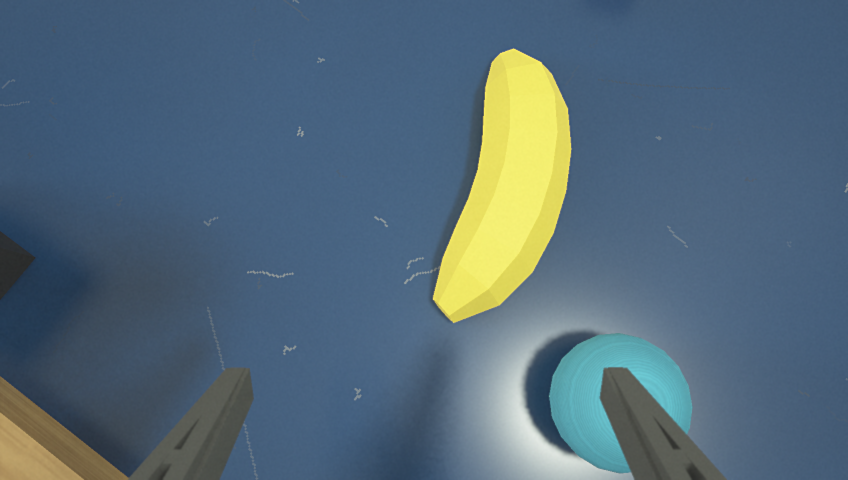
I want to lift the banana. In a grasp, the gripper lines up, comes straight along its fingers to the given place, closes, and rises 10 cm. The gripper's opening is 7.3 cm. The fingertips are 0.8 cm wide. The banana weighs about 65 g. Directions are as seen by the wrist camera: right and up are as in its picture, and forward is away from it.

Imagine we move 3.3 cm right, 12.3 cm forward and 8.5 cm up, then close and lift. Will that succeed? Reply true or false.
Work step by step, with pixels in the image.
Open fingertips: (416, 108) and (591, 108)
Their height above the table: 0.5 cm
Way in: clear.
The fingers overlap it by 3.3 cm from their tips.
Width at the pads: 3.3 cm
Once gripped, the pads press on it head-on.
Weight: about 65 g
Center of mass: (511, 179)
The pads can hold that.
Answer: true
